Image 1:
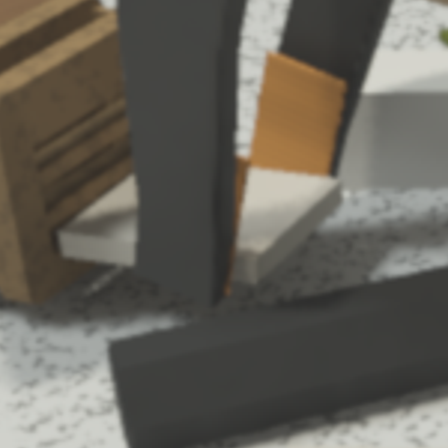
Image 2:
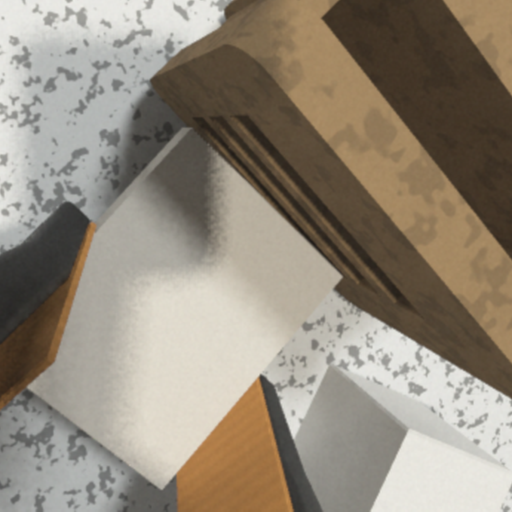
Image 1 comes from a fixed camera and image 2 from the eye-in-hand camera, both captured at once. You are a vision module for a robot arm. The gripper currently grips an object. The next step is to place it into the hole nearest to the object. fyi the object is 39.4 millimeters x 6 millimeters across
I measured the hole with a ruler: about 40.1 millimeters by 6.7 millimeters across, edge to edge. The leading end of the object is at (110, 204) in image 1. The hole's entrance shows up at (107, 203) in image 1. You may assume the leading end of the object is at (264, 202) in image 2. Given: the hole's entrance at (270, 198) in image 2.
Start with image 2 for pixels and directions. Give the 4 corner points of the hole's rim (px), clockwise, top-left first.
(191, 117), (202, 116), (347, 278), (327, 268)
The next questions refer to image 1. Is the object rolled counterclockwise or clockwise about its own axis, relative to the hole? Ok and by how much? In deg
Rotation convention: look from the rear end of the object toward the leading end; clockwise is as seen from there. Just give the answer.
0.0 deg
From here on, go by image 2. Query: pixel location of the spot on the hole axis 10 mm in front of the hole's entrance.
(231, 238)
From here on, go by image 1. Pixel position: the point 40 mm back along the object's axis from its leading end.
(264, 224)
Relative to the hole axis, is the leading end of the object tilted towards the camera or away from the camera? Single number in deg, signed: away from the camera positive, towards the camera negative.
-2.8
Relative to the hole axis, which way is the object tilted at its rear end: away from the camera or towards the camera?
Away
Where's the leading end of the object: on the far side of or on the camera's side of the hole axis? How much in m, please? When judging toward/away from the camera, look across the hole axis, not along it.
Camera's side, 0.0003 m
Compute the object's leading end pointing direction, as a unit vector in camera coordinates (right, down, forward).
[-0.94, -0.10, 0.32]
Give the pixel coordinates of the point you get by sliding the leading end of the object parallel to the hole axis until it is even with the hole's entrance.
(106, 203)
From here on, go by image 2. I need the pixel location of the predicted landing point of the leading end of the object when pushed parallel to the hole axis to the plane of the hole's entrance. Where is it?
(269, 197)
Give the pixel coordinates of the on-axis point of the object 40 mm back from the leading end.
(112, 374)
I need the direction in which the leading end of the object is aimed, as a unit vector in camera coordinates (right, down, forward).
[0.67, -0.74, 0.09]
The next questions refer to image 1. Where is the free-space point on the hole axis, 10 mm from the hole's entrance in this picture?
(143, 209)
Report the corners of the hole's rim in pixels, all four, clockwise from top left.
(48, 228), (157, 154), (161, 179), (53, 255)
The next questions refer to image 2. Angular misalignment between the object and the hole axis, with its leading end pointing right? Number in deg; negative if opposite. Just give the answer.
-3.0
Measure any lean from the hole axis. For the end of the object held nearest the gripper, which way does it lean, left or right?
right
